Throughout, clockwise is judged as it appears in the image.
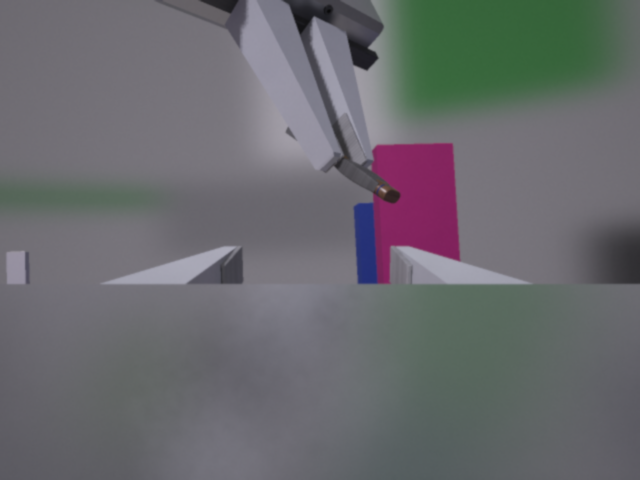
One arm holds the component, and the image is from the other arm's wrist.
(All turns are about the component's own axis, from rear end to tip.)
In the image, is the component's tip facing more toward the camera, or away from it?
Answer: Toward
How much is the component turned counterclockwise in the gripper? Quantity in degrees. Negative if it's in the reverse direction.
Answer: -7
